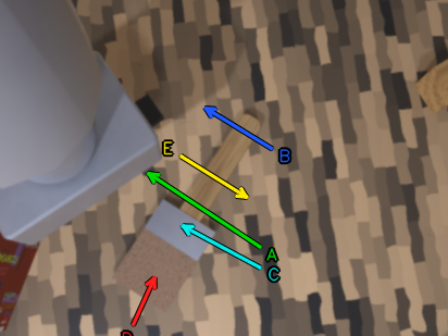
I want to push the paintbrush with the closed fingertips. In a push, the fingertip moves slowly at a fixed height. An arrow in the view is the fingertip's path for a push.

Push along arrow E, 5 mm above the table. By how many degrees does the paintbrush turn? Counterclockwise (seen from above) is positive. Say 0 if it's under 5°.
-31
